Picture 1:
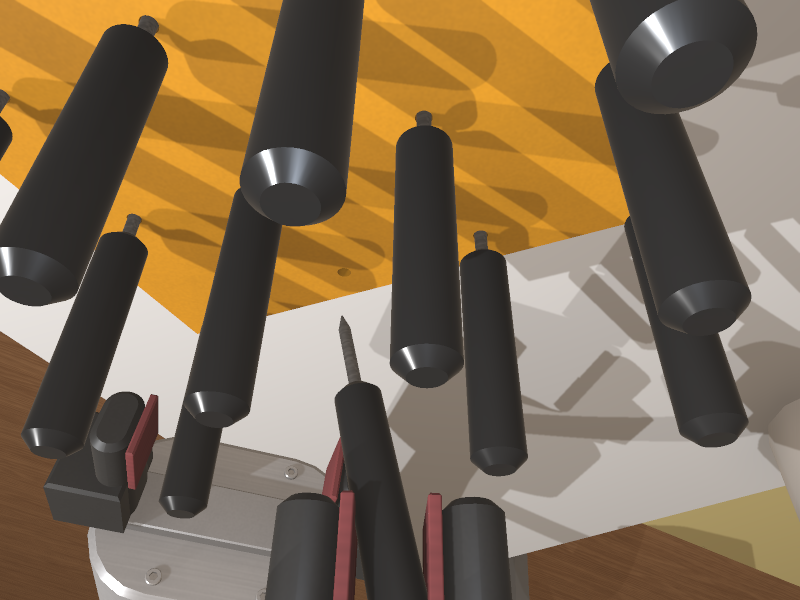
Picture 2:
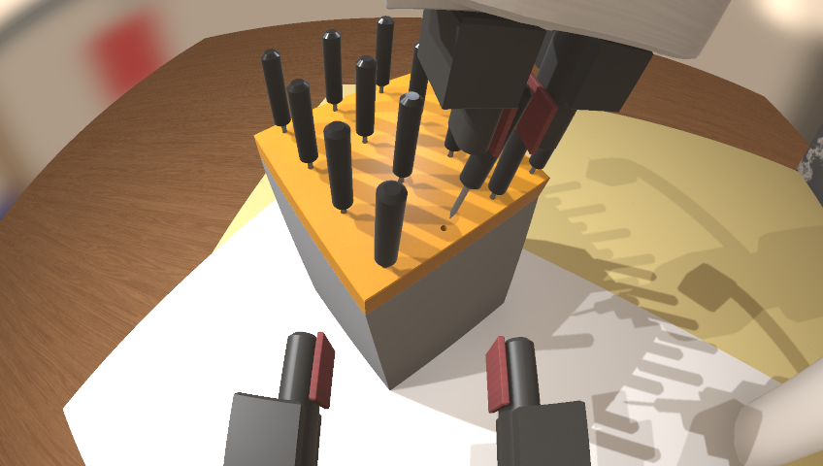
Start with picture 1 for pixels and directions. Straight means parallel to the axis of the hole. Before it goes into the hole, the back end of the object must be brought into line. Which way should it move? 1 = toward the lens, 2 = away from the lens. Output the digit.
2
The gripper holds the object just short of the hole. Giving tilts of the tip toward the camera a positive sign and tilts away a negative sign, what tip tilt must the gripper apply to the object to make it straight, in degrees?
+8°
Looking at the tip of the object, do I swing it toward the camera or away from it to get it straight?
Toward
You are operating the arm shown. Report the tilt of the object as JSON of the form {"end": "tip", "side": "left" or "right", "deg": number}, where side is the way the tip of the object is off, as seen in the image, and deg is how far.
{"end": "tip", "side": "left", "deg": 12}
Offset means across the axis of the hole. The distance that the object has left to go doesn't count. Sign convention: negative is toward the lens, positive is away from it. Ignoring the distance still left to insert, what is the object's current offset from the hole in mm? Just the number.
1.7
